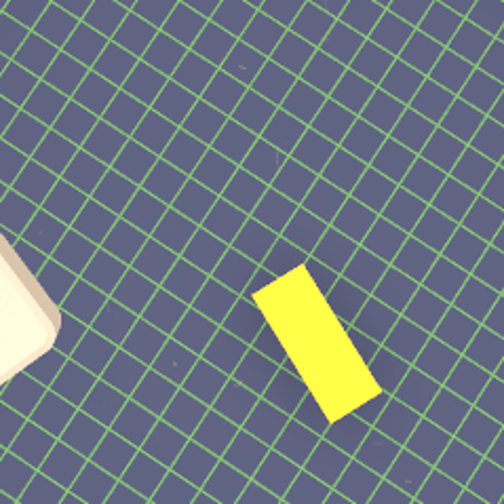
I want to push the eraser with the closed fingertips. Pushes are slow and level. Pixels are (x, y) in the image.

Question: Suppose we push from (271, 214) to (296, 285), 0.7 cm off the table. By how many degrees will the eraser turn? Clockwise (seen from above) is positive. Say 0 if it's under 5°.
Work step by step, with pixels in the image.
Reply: In the image, it goes mostly down.
The center of mass is at (316, 343).
The push's line passes through the center of mass.
Pushing down, through the center of mass, slides it with almost no turn.
Answer: 0
